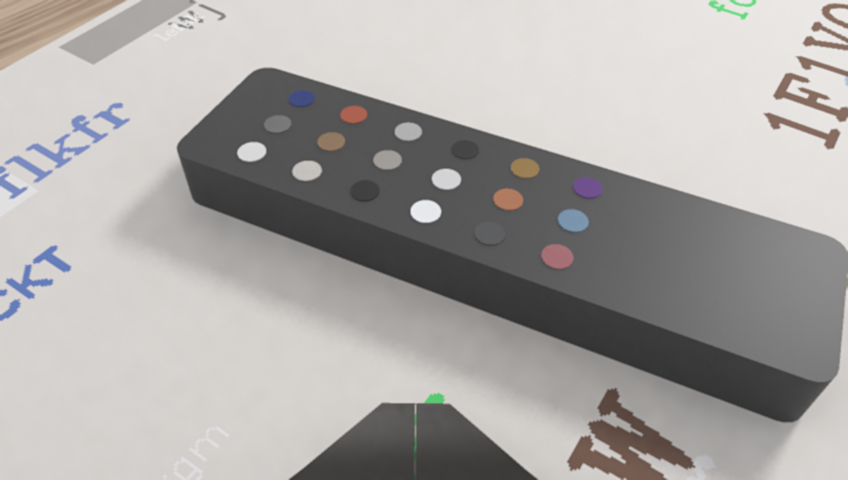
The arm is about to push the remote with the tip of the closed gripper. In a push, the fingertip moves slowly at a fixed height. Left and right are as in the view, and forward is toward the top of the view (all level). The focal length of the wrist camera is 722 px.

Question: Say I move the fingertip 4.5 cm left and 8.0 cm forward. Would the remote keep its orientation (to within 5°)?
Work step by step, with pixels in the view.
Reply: The push goes from [415, 412] to [253, 147].
In the view, it goes mostly up.
The center of mass is at [489, 218]. Projected to the push's height, it's at [488, 225].
The push's line passes left of the center of mass.
Pushing up, left of the center of mass, turns it clockwise.
Answer: No

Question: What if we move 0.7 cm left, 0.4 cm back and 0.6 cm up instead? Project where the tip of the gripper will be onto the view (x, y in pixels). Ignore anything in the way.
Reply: [376, 417]

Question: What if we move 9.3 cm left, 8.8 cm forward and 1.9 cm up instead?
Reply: [63, 71]

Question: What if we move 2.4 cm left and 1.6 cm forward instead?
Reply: [306, 343]

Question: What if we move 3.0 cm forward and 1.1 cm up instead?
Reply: [416, 262]
